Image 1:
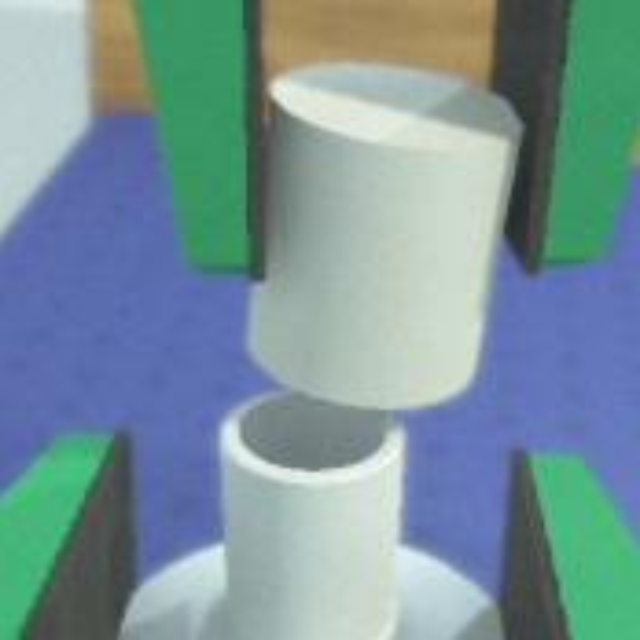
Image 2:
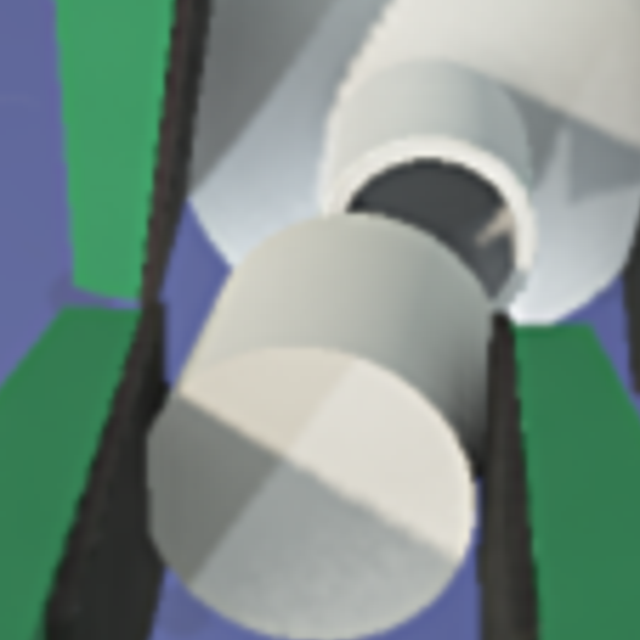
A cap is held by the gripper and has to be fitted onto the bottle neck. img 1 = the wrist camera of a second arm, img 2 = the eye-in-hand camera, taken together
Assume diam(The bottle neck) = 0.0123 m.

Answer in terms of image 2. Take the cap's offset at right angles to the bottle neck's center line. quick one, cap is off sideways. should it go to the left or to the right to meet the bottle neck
to the right

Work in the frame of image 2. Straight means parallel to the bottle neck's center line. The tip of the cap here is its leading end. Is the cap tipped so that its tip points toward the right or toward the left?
Its tip points toward the right.

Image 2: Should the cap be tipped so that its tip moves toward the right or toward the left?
Its tip should move toward the left.

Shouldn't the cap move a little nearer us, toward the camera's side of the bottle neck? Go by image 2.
Yes

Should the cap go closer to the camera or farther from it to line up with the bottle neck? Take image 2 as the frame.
Closer

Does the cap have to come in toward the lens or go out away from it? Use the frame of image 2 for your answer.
in
